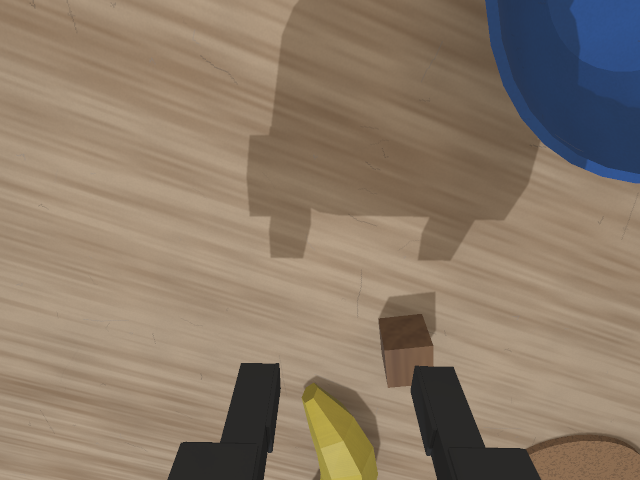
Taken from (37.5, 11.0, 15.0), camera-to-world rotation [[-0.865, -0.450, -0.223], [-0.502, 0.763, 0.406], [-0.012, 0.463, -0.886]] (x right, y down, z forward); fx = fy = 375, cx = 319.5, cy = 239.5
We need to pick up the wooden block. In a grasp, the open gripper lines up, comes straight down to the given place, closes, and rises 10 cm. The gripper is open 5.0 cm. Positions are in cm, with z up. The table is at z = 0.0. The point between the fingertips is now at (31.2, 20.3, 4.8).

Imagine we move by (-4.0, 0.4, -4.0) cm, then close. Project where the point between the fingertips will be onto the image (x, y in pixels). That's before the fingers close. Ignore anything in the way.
(405, 348)

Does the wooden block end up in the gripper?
Yes
